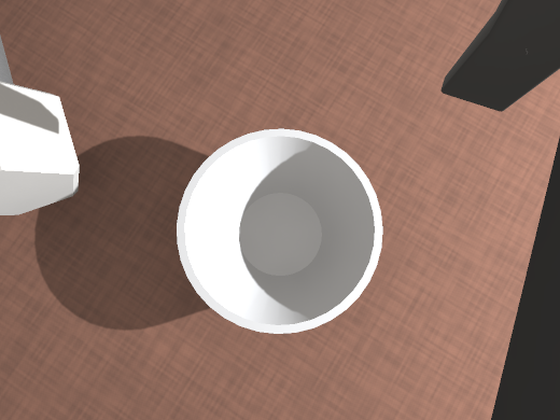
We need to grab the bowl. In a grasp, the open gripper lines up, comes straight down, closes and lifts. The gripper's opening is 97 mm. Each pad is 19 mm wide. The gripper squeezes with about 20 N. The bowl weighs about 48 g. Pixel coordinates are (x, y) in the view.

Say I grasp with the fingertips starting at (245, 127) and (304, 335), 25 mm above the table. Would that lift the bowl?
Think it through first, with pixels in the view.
Way in: clear.
The fingers overlap it by 6 mm from their tips.
Width at the pads: 88 mm
Once gripped, the pads press on it head-on.
Weight: about 48 g
Center of mass: (280, 231), 3 mm horizontally from the middle of where it's gripped
The pads can hold that.
Answer: Yes.
